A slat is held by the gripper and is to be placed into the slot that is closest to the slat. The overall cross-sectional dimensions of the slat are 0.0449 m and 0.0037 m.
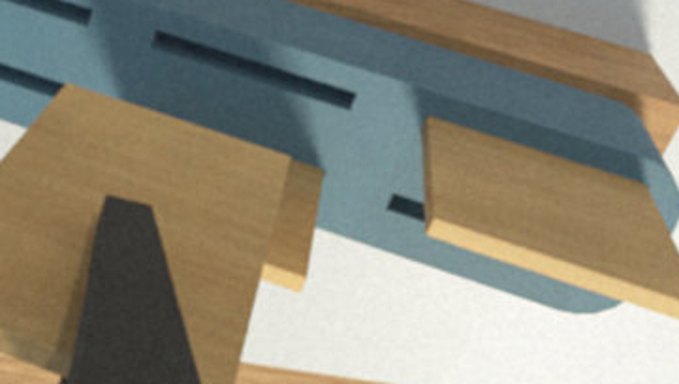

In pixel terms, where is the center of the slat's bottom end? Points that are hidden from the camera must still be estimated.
[174, 126]
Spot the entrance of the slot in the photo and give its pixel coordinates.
[251, 69]
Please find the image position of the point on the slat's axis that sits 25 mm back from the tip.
[147, 177]
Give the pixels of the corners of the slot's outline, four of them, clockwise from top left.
[155, 29], [357, 93], [350, 111], [150, 47]
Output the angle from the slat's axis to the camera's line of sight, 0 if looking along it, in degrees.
23
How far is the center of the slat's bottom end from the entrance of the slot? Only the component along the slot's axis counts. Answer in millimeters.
36.6 mm
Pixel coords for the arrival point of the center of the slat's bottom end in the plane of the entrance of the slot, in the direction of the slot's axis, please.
[204, 69]
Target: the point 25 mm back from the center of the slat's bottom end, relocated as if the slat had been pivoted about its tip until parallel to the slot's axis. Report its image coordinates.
[147, 177]
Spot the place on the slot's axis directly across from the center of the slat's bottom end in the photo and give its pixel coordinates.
[228, 128]
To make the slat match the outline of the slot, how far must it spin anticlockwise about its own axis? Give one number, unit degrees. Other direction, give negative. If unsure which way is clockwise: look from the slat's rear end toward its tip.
0
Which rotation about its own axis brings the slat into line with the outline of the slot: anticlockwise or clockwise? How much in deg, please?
0°
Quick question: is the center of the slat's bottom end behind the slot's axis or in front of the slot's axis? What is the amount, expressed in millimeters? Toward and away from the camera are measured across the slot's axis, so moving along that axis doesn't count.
4.3 mm behind
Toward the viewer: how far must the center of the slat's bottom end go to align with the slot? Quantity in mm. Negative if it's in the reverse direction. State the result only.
4.3
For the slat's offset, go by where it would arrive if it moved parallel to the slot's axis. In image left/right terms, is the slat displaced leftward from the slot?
Yes
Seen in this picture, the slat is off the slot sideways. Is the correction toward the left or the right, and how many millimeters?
Toward the right, 9.4 mm
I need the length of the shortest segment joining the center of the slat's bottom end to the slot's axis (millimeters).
10.3
